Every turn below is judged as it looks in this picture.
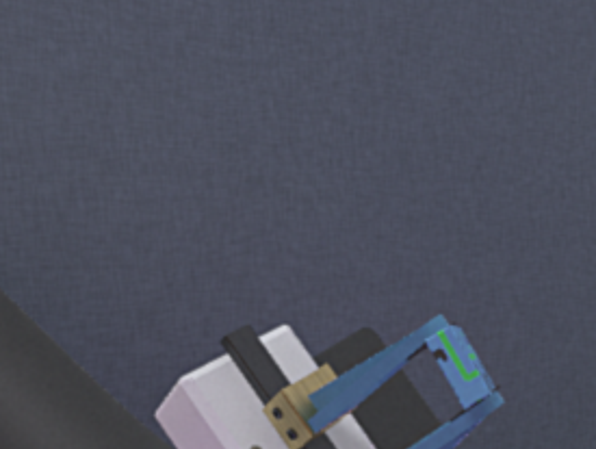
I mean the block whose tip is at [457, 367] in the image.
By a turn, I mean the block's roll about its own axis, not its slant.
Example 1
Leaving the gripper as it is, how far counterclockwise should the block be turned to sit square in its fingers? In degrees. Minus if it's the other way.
6
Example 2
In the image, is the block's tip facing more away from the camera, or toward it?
toward
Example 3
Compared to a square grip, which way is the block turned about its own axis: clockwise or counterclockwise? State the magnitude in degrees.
clockwise, 6°
